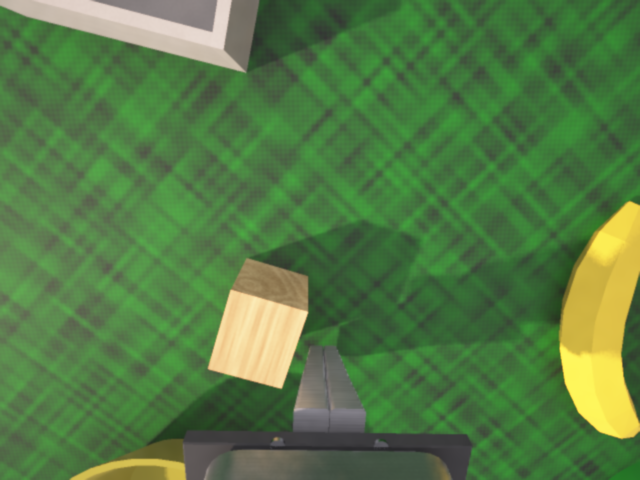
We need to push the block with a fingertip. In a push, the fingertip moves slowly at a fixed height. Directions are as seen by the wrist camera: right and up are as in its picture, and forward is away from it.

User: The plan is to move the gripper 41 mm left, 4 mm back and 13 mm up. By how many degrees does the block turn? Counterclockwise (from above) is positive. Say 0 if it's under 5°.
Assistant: -63

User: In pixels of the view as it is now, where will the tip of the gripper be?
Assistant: (235, 335)

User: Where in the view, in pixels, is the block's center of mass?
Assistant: (262, 318)

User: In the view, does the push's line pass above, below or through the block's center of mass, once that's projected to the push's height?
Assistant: Below it

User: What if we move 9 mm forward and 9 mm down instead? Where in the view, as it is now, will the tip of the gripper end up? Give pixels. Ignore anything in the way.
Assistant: (322, 371)
